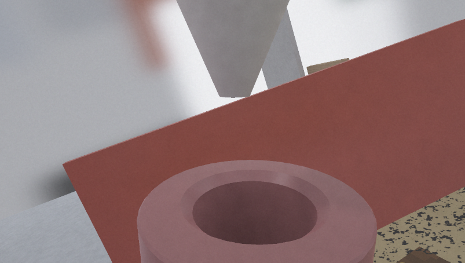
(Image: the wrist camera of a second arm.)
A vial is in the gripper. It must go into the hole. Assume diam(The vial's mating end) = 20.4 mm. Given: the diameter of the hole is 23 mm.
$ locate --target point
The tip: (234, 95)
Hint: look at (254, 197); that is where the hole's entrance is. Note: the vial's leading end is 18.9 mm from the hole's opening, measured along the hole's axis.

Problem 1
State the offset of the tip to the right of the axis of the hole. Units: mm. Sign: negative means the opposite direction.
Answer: -3.5
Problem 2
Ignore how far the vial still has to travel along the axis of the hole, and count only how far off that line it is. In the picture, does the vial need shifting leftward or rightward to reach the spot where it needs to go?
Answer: It needs shifting rightward.
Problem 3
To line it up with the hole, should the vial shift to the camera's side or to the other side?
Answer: the other side
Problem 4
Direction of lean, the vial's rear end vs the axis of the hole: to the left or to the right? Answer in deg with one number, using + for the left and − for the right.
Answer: 0.5
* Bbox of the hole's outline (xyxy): [191, 173, 317, 235]
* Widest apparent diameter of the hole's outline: 126 px
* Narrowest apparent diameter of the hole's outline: 62 px
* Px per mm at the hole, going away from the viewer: 2.6
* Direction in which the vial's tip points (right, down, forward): [0.01, 0.97, 0.25]
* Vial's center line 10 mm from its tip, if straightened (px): (234, 31)
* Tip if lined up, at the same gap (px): (255, 95)
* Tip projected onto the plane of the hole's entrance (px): (235, 199)
